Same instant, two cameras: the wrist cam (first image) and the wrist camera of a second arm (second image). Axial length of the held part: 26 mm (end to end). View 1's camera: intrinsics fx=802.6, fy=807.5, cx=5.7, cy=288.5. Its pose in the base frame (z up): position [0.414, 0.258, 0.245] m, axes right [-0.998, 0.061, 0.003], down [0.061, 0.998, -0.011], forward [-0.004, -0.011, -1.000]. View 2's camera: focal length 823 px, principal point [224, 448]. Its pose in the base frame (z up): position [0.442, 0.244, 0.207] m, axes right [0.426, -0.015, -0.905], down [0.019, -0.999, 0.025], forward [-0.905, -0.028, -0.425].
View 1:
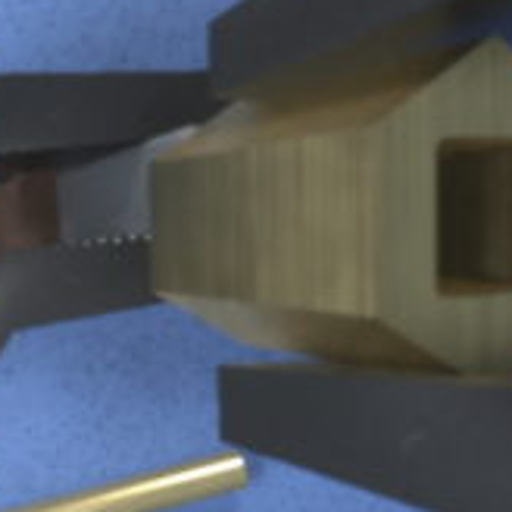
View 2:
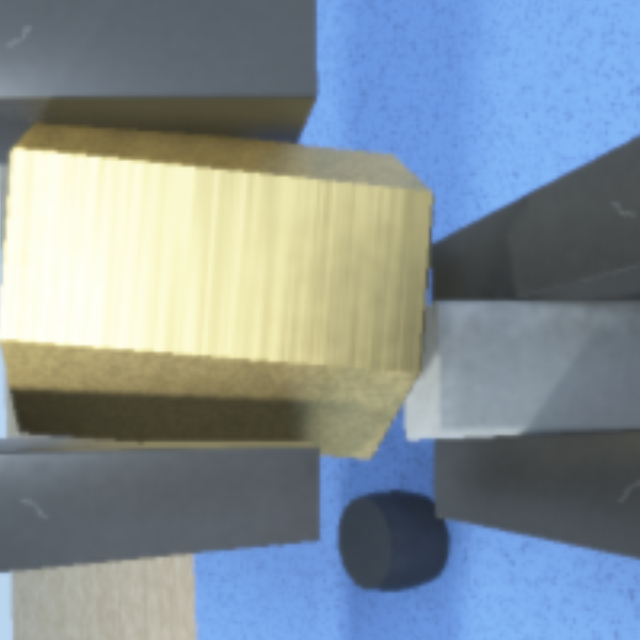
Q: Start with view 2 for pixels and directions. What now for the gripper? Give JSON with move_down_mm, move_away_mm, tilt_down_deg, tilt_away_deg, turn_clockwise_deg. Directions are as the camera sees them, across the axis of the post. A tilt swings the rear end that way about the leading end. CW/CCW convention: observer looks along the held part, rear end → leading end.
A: {"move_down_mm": 5.0, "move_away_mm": 0.6, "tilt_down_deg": 5, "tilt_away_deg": 2, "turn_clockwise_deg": -2}
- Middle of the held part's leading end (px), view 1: [239, 223]
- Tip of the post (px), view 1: [225, 175]
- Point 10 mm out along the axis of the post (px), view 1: [300, 156]
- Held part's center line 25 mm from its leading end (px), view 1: [481, 217]
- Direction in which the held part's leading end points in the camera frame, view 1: [-0.35, -0.06, 0.93]
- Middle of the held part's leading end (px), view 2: [385, 307]
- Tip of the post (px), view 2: [420, 374]
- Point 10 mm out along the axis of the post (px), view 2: [288, 376]
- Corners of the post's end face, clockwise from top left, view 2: [403, 322], [438, 299], [440, 435], [405, 439]
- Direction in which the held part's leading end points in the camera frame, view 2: [0.99, 0.07, 0.09]
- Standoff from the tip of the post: 2.9 mm
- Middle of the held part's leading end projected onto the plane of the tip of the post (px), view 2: [424, 307]
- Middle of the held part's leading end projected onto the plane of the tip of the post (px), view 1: [219, 227]
